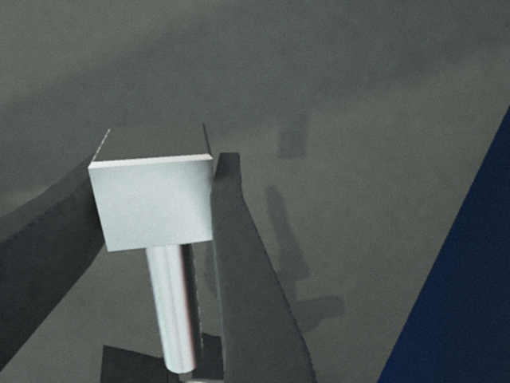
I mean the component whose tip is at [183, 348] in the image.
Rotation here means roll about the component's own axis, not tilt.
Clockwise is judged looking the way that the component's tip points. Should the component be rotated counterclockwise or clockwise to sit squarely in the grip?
clockwise
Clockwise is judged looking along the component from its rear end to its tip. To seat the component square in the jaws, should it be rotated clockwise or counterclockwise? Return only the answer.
clockwise
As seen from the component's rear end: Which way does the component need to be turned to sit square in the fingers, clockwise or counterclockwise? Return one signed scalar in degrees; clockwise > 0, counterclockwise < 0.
11
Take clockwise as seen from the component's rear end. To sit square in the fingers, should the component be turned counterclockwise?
no
